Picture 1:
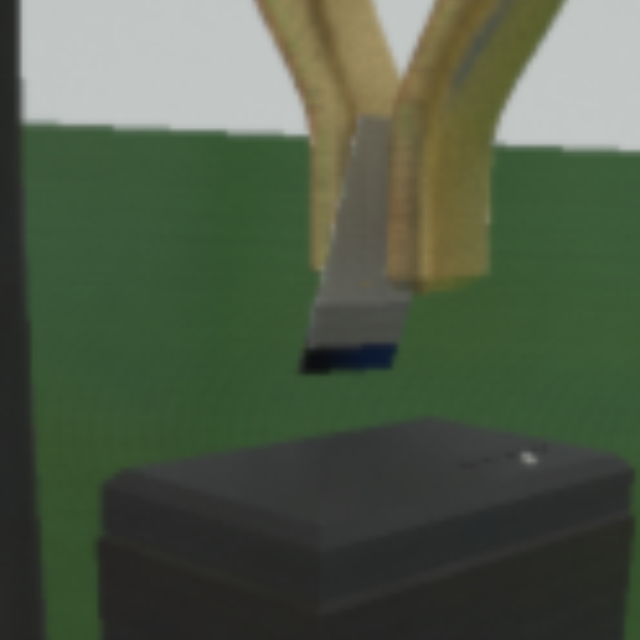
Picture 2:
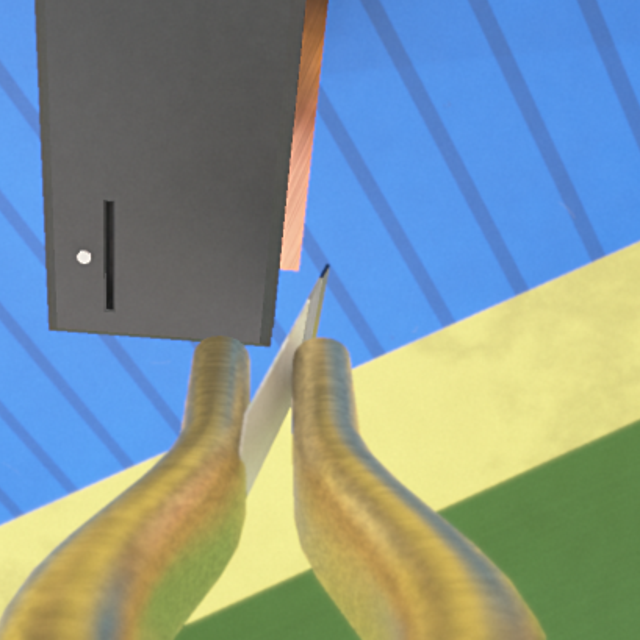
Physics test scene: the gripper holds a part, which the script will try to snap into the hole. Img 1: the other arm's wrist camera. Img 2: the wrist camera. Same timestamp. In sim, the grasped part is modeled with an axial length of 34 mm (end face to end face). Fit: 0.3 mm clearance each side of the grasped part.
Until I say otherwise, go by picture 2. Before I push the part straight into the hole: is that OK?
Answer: No. Tilt the part's tail end 17 deg to the right, pivoting on its tip. Twist it 3 deg anticlockwise, as seen from its tail end. Shift the part 30.9 mm to the left and 1.6 mm nearer to the camera. Then guide it straight in.
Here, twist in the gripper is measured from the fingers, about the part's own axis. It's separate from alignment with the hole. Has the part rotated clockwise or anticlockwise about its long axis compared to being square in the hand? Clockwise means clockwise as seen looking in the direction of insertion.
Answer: Clockwise
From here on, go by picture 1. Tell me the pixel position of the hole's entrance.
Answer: (504, 456)
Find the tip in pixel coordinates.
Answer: (346, 371)
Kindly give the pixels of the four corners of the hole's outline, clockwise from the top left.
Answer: (454, 465), (543, 445), (550, 447), (461, 467)
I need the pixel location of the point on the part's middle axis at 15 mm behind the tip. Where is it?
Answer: (373, 267)
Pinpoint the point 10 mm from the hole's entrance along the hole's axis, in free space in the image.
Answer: (509, 374)
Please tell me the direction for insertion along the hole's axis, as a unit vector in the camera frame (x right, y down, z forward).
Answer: [-0.04, 0.95, 0.32]
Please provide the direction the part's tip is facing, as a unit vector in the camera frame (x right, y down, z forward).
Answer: [-0.28, 0.83, 0.48]
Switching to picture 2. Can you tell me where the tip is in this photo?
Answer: (318, 317)
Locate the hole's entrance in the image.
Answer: (109, 258)
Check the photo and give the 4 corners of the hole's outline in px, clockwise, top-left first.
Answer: (105, 201), (113, 202), (113, 310), (105, 310)
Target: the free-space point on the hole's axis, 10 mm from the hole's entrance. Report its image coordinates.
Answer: (96, 293)
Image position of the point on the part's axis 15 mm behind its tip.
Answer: (287, 376)
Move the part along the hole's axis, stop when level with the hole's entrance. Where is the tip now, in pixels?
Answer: (316, 294)
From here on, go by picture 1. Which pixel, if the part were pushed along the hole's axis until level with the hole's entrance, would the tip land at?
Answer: (345, 415)
